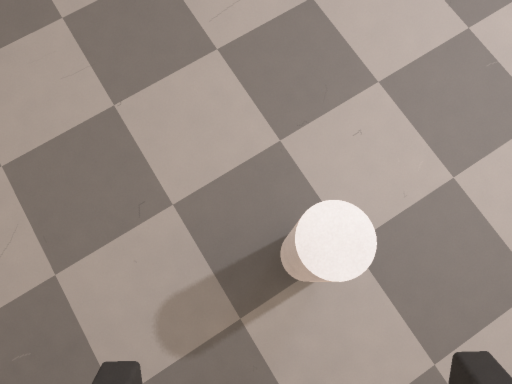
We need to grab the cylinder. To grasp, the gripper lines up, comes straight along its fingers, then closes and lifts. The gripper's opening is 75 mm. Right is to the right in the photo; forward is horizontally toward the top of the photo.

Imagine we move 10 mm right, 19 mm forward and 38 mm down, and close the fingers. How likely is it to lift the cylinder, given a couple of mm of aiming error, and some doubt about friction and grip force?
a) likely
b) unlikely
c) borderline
b

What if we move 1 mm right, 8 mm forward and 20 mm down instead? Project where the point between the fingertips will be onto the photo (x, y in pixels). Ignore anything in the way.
(292, 337)

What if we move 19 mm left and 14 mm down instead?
(225, 369)
